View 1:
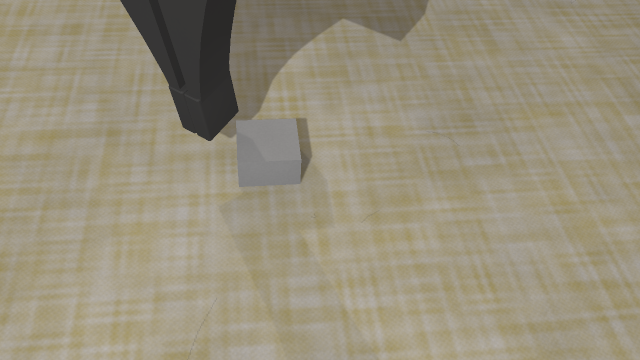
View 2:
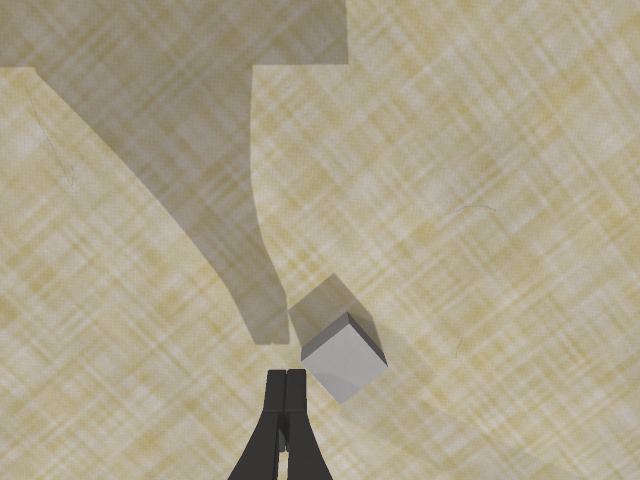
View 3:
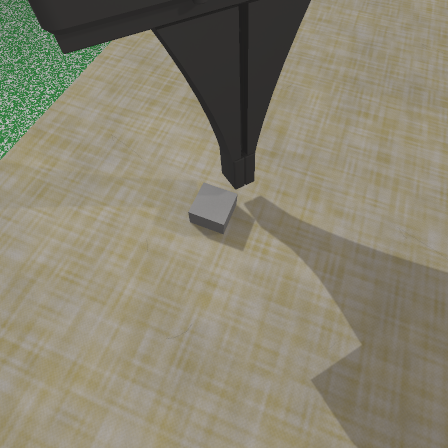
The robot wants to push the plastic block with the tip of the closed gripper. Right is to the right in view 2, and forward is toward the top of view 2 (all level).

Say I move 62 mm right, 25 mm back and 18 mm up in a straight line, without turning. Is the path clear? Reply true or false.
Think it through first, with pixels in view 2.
Path of the gripper's tip: (287, 388) to (464, 477)
Height above the table: 17 mm to 35 mm
Nothing is in the way.
Answer: true
